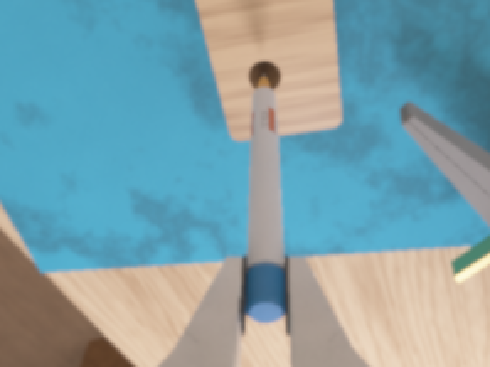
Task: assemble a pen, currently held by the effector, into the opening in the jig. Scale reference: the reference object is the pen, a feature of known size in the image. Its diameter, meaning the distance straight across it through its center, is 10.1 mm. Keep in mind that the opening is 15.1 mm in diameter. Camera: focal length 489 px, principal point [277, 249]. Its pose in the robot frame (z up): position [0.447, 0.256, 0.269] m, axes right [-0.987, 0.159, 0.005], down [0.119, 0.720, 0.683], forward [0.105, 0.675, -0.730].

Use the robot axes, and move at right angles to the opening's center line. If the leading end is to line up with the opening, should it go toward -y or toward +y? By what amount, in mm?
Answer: 5.1 mm +y

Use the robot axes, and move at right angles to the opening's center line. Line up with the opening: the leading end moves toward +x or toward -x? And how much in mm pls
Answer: 0.8 mm +x

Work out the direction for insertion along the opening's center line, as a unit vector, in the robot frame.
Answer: [0.00, 0.00, -1.00]

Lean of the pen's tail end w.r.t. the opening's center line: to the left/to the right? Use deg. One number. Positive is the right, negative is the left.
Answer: 1

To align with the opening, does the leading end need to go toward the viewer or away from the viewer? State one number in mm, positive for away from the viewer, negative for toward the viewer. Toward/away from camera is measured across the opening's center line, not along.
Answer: 5.2

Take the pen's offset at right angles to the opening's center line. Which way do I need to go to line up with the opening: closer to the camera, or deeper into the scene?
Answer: Deeper into the scene.

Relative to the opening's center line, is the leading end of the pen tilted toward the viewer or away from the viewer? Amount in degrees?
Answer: 1° toward

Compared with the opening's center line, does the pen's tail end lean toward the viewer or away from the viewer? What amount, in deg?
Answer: 1° away

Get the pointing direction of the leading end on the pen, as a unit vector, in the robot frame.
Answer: [0.02, -0.02, -1.00]
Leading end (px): [263, 74]
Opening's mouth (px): [264, 76]
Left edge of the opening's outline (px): [248, 76]
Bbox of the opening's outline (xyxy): [248, 60, 281, 92]
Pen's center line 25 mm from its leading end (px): [264, 102]
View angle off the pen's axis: 25°
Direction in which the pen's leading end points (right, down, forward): [-0.02, -0.70, 0.72]
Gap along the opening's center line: 9.7 mm
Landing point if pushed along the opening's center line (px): [264, 65]
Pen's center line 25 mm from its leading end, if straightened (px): [262, 101]
